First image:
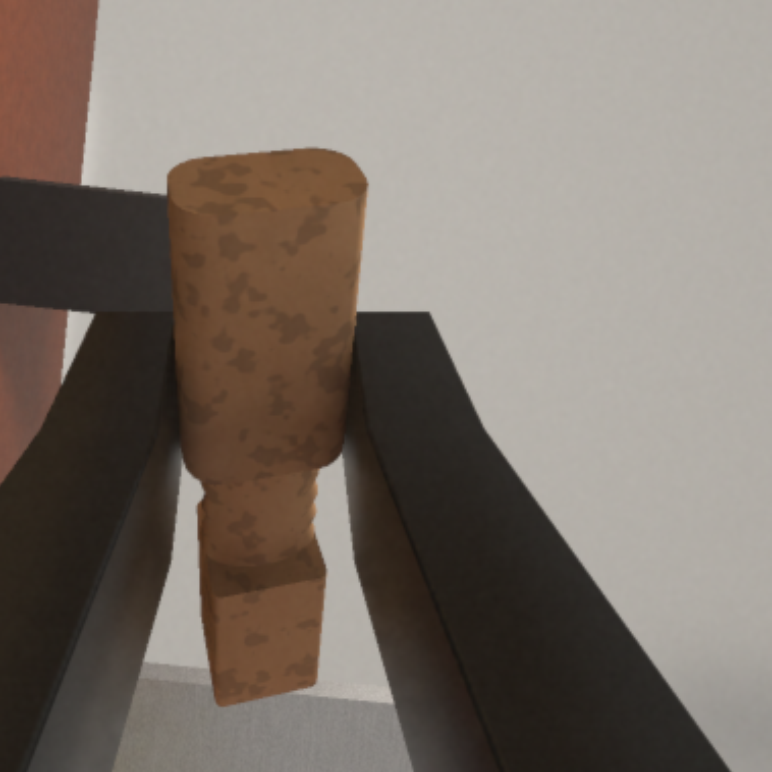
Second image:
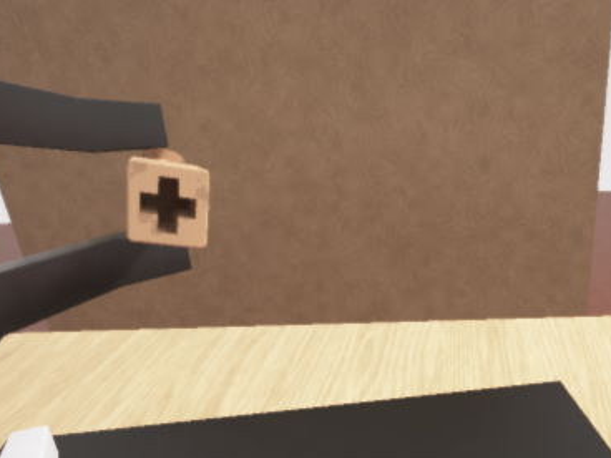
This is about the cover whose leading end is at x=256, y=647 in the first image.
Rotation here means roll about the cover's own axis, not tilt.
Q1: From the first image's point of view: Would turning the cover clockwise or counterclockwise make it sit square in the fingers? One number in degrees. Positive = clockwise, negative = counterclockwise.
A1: 13
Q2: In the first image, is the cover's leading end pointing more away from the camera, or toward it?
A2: Away
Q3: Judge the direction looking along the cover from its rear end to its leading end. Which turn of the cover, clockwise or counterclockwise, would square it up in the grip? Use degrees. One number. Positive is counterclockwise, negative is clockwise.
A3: -13
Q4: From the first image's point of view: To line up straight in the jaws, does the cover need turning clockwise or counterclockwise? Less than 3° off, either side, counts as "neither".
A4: Clockwise
